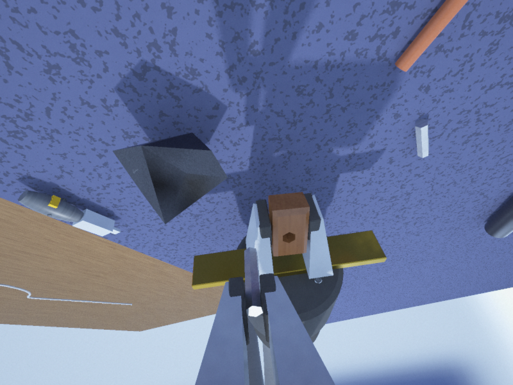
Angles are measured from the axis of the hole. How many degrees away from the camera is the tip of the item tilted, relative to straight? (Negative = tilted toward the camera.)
2.6°
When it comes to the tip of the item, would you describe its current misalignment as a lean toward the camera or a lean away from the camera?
Away
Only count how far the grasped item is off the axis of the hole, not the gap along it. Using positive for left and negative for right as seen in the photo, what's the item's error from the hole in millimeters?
+20 mm
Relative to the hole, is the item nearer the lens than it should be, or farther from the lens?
Farther
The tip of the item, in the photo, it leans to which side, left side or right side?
right
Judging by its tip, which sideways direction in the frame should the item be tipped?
Left
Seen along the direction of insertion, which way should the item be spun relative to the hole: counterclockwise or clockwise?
It should be spun clockwise.
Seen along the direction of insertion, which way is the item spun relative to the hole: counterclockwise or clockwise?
It's spun counterclockwise.
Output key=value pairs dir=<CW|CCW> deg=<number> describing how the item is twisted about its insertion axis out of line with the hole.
dir=CCW deg=8.4
